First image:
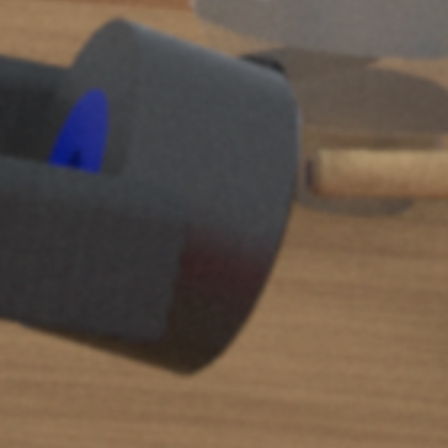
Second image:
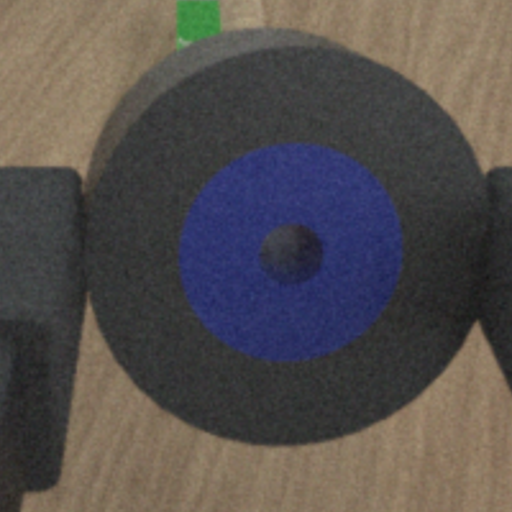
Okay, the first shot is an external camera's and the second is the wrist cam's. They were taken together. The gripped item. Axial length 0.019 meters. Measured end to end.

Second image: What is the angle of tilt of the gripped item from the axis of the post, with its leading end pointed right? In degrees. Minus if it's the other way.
-6

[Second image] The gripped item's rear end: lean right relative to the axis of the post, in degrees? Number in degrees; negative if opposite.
6

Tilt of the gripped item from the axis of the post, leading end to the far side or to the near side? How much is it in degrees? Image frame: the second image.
far side, 18 deg

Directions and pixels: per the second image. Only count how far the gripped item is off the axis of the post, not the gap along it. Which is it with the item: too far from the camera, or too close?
Too far from the camera, 5.9 mm.

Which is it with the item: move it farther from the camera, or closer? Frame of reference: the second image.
Move it closer to the camera, 5.9 mm.
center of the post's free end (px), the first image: (309,173)
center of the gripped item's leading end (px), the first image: (232,226)
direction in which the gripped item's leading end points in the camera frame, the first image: [0.89, 0.25, 0.39]
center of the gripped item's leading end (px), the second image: (260,205)
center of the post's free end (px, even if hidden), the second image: (254,111)
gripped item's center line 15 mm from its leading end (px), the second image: (284,243)
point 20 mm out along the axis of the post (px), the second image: (269,216)
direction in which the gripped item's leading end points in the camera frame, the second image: [-0.07, -0.26, 0.96]
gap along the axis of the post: 8.1 mm
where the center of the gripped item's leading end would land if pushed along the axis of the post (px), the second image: (254,164)
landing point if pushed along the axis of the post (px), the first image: (305,227)

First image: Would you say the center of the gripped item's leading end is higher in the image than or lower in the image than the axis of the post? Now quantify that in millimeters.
lower, 5.8 mm

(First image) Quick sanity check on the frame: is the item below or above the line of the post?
Below
